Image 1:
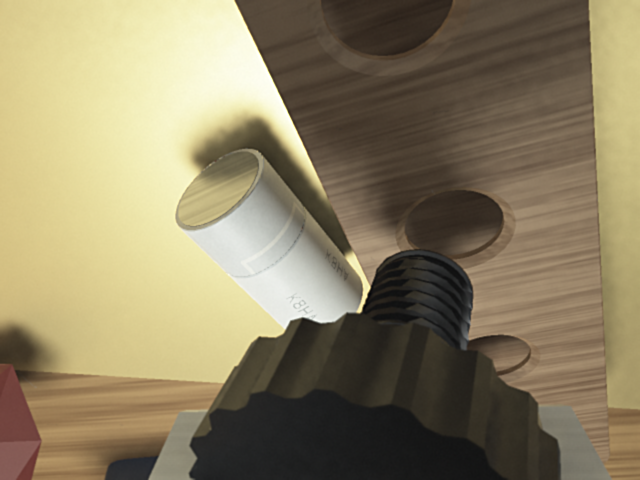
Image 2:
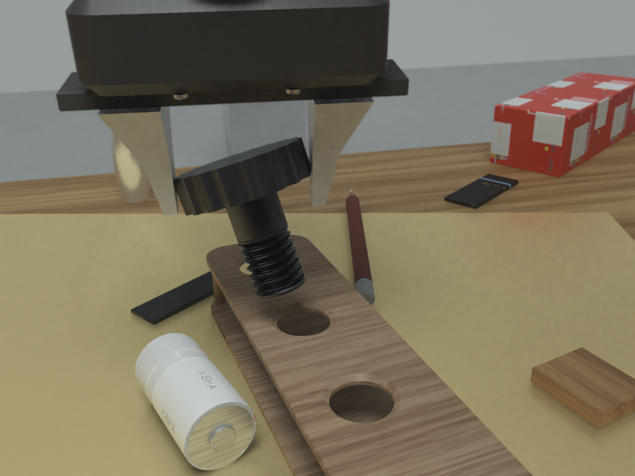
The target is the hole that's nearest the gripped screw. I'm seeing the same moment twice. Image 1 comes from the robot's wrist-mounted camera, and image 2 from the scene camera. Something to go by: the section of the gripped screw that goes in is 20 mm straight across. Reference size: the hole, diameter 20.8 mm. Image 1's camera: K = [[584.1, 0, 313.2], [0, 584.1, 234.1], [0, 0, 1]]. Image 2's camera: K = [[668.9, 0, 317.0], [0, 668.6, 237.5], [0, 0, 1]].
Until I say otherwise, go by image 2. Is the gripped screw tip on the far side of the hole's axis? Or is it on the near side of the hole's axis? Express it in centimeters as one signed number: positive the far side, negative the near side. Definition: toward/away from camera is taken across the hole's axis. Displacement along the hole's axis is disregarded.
-0.15
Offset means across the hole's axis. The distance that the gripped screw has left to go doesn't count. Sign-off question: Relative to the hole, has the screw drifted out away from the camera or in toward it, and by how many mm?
In toward the camera, 1.5 mm
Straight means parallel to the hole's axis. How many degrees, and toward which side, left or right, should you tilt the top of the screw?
16 degrees, right
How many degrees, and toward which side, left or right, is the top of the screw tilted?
16 degrees, left
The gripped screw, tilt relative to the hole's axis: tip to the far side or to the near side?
Near side
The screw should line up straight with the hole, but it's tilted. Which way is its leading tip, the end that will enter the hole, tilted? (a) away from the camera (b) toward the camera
b
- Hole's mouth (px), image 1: (454, 231)
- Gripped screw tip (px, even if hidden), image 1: (423, 288)
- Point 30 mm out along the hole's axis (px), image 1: (477, 353)
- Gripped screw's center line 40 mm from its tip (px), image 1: (377, 457)
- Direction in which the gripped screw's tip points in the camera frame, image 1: [0.31, -0.52, 0.80]
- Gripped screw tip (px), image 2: (281, 288)
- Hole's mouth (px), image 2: (303, 318)
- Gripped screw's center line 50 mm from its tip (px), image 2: (237, 159)
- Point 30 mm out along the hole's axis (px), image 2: (301, 247)
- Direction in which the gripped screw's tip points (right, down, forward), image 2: [0.30, 0.93, 0.21]
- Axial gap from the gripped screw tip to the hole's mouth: 1.43 cm
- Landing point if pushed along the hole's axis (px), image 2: (283, 321)
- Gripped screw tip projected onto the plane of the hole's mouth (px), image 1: (416, 236)
